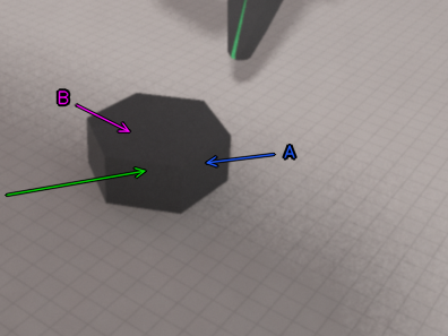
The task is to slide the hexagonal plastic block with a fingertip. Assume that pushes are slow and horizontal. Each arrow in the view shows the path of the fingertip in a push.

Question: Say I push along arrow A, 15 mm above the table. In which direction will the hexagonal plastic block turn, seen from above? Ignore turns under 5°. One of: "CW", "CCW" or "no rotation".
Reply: CW
